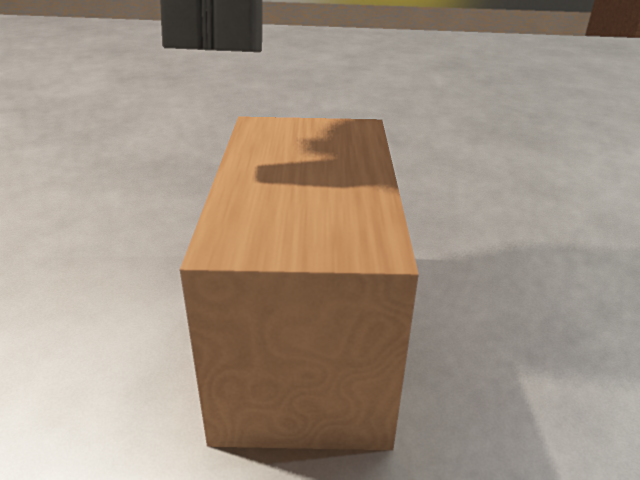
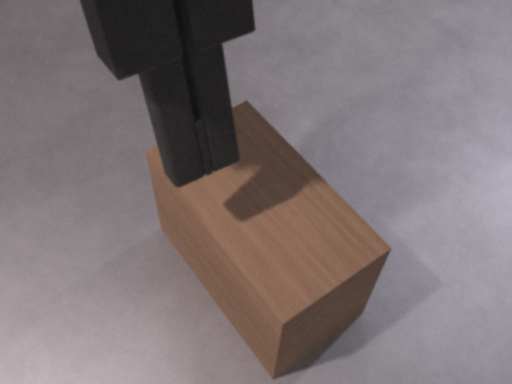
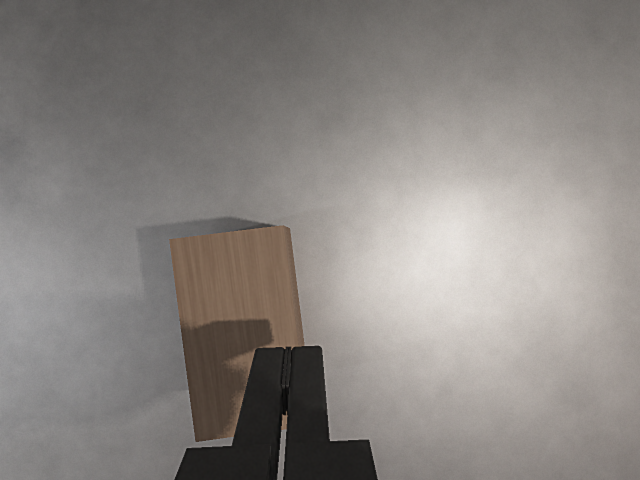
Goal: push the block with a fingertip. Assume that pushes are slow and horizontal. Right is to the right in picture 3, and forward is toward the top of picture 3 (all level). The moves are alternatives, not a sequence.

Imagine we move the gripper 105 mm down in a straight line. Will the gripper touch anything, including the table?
Yes

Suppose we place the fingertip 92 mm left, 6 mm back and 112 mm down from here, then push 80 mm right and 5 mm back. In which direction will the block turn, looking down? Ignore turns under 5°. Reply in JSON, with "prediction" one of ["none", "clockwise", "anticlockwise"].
{"prediction": "anticlockwise"}

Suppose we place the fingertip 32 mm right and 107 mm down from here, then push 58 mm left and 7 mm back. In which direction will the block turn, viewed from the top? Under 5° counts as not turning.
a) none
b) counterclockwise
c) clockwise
c

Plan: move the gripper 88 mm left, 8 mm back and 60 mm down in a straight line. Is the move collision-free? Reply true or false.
false

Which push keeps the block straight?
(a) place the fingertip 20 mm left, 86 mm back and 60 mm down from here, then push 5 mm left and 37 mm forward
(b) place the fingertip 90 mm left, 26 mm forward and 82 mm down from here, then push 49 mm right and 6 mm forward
(a)

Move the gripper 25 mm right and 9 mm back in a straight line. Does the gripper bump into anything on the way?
No

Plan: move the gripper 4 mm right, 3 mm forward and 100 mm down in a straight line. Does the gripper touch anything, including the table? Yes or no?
Yes
